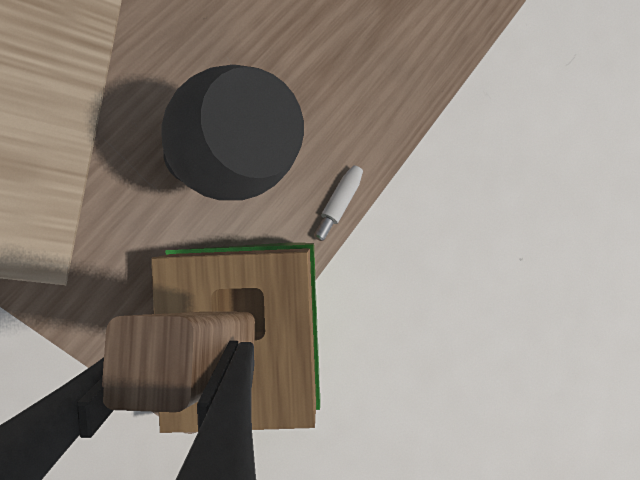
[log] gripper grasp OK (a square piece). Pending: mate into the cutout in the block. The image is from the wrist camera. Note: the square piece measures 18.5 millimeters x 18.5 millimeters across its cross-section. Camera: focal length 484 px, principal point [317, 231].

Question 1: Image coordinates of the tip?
[224, 342]
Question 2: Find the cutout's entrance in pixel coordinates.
[238, 314]
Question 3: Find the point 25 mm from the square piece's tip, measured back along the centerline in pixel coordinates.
[195, 349]
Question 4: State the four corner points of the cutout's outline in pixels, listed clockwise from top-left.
[210, 289], [263, 287], [265, 339], [213, 341]
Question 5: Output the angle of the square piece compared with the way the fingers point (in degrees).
18.3 degrees
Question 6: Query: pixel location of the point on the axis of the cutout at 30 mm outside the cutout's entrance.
[219, 334]
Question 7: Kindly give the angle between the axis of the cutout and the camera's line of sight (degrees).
14.9 degrees
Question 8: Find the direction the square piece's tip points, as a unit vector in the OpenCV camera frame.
[0.11, 0.14, 0.98]
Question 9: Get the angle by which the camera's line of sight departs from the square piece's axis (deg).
17.2 degrees
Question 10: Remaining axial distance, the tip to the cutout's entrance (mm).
Unclear when looking along the axis: about 17 to 36 mm. A look from the side would settle it.
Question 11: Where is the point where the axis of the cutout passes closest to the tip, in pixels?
[224, 329]
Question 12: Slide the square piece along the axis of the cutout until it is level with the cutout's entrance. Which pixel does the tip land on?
[238, 325]
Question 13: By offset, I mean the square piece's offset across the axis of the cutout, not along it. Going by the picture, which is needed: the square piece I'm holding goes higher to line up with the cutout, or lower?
higher
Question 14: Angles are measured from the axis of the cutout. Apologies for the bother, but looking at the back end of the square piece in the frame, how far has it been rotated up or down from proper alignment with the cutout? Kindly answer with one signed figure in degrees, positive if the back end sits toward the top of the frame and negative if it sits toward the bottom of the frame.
+9.5°
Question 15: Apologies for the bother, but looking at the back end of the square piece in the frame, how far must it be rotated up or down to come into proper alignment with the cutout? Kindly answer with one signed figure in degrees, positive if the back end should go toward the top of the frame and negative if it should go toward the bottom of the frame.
-9.5°
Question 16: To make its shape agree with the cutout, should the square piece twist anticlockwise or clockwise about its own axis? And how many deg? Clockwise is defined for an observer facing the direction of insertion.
anticlockwise, 2.3 degrees
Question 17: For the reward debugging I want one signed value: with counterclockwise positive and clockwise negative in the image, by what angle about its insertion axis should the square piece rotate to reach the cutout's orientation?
2.3°
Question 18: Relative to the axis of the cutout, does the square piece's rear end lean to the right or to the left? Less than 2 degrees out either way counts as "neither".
left
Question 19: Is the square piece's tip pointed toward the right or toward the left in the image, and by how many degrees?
Toward the right, 5.1°
